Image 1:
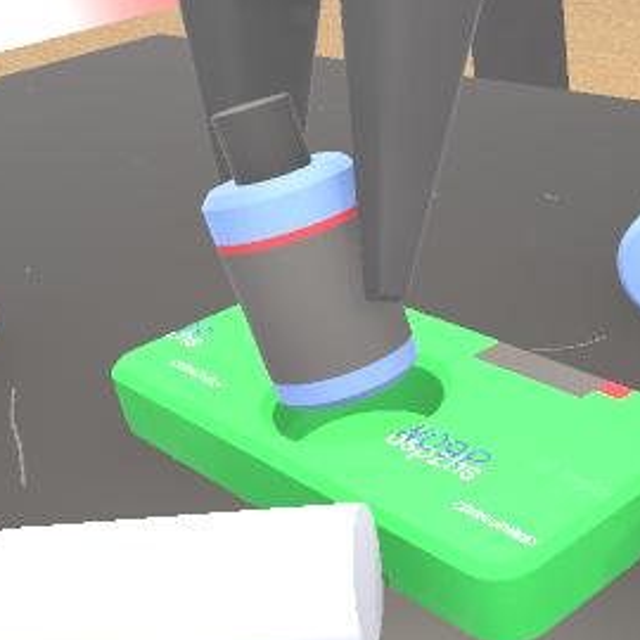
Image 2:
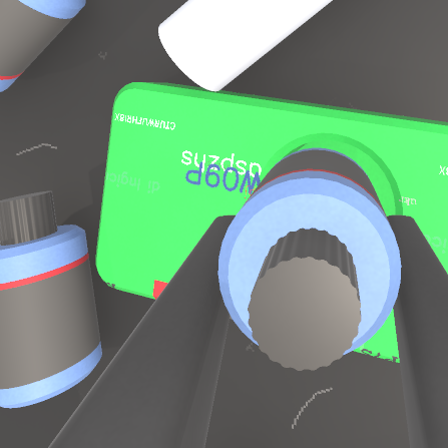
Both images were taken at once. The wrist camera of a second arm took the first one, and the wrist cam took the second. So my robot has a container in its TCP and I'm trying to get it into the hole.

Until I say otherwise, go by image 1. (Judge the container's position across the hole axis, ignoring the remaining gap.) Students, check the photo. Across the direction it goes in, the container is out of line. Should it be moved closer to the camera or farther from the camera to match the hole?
Farther

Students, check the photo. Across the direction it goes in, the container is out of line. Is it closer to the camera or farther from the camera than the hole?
Closer

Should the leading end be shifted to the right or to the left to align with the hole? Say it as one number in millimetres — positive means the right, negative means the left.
1

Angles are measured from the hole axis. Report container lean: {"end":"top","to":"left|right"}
{"end":"top","to":"left"}

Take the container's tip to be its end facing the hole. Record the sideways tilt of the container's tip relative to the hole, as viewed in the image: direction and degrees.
Right, 8°

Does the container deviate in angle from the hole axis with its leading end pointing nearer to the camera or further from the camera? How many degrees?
10° nearer

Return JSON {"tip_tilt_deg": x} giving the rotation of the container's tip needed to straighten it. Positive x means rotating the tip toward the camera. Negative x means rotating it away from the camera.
{"tip_tilt_deg": -10}

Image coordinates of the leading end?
(351, 382)

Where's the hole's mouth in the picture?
(357, 393)

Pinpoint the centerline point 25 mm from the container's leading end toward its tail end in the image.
(306, 259)

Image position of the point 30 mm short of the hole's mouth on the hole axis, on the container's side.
(328, 250)

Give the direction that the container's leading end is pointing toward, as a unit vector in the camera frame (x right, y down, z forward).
[0.26, 0.87, 0.42]

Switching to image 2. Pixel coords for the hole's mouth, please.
(325, 209)

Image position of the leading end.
(317, 205)

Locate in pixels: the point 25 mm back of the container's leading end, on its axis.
(313, 239)

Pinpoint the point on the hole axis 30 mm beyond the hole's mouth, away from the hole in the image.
(287, 251)

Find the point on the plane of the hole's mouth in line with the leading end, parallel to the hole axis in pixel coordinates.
(320, 202)

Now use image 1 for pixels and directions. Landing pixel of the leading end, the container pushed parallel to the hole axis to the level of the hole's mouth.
(355, 398)
